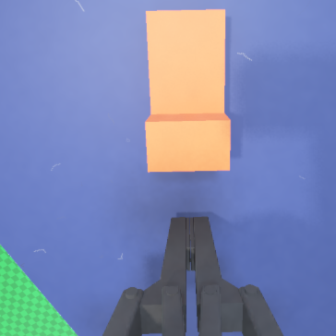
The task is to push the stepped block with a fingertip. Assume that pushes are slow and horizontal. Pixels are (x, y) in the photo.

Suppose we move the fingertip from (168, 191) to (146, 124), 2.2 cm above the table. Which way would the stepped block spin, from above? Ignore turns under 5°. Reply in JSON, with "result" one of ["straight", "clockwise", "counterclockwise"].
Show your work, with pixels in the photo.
In the photo, it goes mostly up.
The center of mass is at (187, 102).
The push's line passes left of the center of mass.
Pushing up, left of the center of mass, turns it clockwise.
Answer: {"result": "clockwise"}
